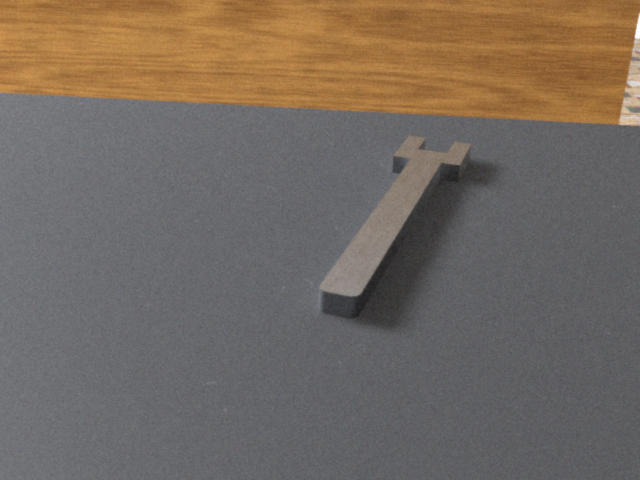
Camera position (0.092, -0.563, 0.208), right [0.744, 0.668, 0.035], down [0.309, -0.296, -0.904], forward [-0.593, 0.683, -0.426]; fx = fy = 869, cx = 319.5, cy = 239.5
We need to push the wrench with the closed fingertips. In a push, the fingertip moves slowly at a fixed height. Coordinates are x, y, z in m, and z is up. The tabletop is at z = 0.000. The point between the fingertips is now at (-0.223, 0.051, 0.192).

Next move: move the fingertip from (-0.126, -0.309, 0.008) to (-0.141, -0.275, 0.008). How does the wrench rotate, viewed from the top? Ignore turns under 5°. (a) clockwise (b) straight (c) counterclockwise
b
